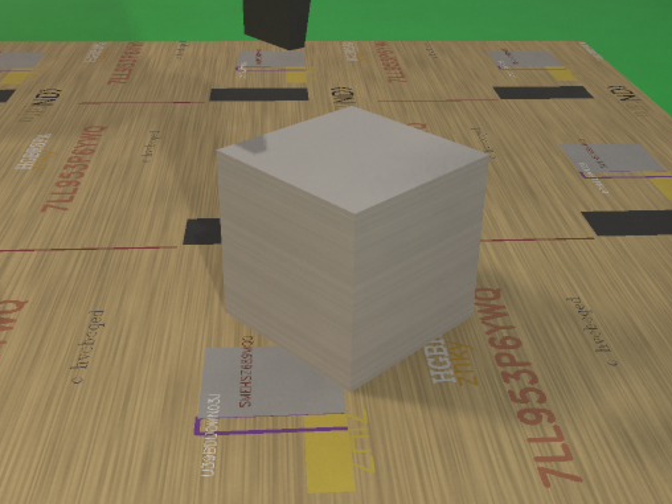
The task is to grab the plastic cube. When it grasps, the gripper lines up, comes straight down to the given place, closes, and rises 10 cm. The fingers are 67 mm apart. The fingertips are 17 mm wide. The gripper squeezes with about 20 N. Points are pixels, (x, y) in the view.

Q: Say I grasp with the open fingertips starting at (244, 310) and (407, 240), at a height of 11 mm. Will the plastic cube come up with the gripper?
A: Yes.
